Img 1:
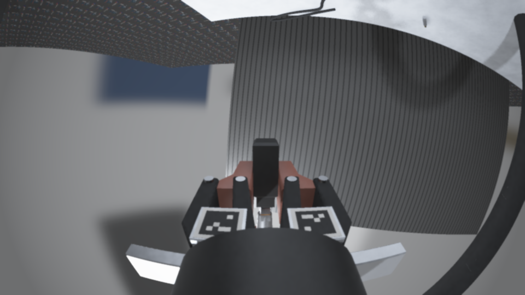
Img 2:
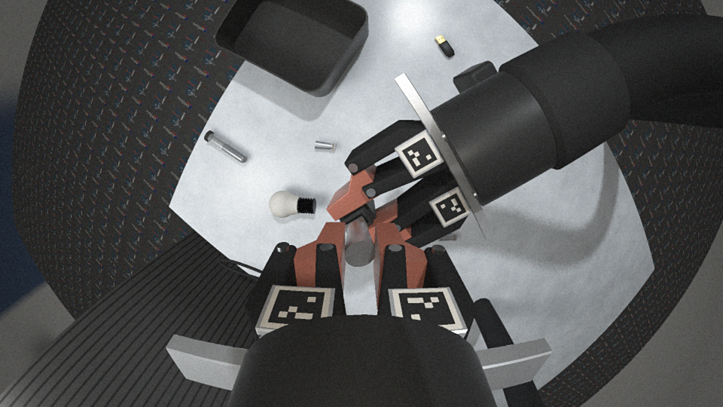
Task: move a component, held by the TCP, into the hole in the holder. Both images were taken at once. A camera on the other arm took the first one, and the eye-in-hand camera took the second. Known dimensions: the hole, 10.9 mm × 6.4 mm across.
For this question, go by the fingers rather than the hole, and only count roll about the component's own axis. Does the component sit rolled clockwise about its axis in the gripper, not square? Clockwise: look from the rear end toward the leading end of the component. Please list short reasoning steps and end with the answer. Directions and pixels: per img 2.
Across its leading end, its midline runs from (348, 229) to (364, 220)
Square in the fingers, that would run from (347, 224) to (365, 224)
So it's rolled about 31° anticlockwise
Answer: no
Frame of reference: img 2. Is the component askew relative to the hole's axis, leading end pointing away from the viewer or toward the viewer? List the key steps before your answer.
Leading end at (356, 224)
30 mm back along its center line: (360, 252)
If it were straight, that would be at (355, 254)
The difference has a component of 2.9 px toward the viewer
At about 2.0 px/mm, that's 2.9 / 2.0 = 1.4 mm
Its rear end leans asin(1.4 / 30) = 3° that way, so its leading end points away from the viewer
Answer: away
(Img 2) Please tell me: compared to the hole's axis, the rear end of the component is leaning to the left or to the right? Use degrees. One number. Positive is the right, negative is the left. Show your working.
Leading end at (356, 224)
30 mm back along its center line: (360, 252)
If it were straight, that would be at (355, 254)
The difference has a component of 4.2 px to the right
At about 2.36 px/mm, that's 4.2 / 2.36 = 1.8 mm
Its rear end leans asin(1.8 / 30) = 3° that way, so its leading end points to the left
Answer: +3
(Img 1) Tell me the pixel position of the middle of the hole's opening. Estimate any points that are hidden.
(265, 201)
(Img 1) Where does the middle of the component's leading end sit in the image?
(264, 205)
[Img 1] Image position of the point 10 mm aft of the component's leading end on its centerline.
(264, 219)
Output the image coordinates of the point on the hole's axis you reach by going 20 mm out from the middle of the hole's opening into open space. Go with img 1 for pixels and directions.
(265, 228)
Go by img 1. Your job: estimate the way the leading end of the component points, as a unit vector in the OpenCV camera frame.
[0.01, -0.99, -0.16]
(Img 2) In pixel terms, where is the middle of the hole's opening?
(356, 223)
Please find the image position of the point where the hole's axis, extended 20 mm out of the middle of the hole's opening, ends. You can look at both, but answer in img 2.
(356, 241)
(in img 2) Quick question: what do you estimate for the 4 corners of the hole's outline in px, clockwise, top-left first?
(344, 224), (361, 213), (368, 222), (351, 232)
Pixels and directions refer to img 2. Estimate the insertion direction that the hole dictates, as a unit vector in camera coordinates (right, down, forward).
[-0.01, -0.39, 0.92]
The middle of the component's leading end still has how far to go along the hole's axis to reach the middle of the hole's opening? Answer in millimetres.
2.3 mm
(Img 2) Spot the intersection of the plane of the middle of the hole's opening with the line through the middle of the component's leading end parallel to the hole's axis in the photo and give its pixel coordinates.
(356, 222)
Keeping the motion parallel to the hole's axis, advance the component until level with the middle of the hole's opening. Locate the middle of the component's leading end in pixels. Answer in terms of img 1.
(264, 201)
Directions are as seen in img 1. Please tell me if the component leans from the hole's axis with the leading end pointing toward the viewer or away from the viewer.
away
